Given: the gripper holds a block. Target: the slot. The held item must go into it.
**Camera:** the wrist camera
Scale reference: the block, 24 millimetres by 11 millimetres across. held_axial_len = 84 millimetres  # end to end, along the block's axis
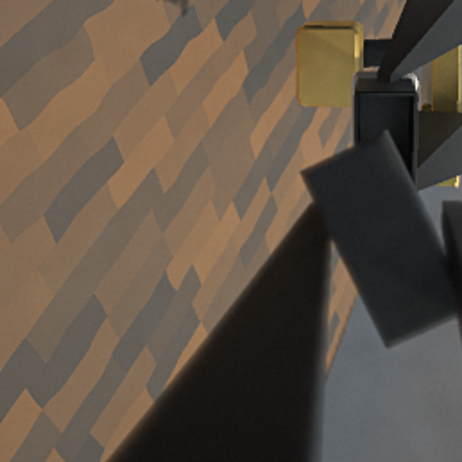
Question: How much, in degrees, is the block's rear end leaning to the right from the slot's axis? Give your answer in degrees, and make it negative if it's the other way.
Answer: -2

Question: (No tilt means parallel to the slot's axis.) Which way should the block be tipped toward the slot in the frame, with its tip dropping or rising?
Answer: rising

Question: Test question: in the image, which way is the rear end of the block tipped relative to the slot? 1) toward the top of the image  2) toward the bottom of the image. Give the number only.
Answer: 1

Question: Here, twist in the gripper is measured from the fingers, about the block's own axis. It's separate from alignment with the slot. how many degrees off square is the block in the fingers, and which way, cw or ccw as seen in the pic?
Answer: 26° ccw

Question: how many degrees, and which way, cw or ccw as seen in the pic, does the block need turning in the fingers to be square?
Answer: 26° cw

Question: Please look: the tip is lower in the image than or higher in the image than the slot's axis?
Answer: Lower

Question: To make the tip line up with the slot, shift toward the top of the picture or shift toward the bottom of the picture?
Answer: Up

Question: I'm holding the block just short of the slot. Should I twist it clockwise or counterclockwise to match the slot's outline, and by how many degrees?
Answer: Clockwise, 26 degrees.

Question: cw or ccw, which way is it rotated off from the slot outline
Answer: ccw
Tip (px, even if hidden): [388, 185]
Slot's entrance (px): [385, 146]
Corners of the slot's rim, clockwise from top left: [358, 95], [414, 96], [412, 195], [357, 195]

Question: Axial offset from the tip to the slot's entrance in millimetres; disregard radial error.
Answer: Can't tell exactly from nearly end-on: roughly 20 to 41 mm. A look from the side would settle it.
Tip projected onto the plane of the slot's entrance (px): [385, 153]
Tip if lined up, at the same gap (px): [388, 177]
